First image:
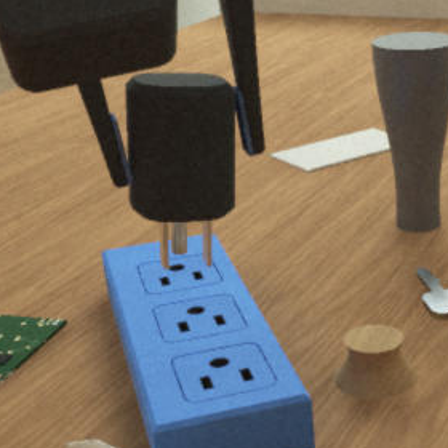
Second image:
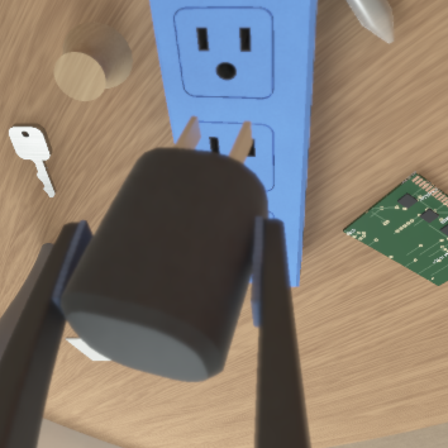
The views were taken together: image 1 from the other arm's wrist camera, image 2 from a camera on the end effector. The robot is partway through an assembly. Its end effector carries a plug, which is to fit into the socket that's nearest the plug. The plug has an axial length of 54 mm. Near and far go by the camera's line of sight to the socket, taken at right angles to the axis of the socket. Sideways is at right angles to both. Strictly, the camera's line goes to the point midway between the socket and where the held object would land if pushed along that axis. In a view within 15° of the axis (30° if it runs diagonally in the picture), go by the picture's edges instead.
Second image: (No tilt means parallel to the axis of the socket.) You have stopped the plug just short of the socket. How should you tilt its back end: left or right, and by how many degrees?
Right, 5.2°
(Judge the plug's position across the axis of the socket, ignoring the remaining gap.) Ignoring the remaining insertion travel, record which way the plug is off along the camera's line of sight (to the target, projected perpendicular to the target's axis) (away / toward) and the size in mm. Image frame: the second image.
Away, 1.9 mm
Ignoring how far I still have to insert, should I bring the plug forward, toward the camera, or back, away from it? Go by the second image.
I should bring it forward.
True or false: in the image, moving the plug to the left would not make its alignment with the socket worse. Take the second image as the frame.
True
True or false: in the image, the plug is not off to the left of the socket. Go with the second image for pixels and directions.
True
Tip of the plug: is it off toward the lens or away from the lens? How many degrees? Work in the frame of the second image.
Toward the lens, 4.5°
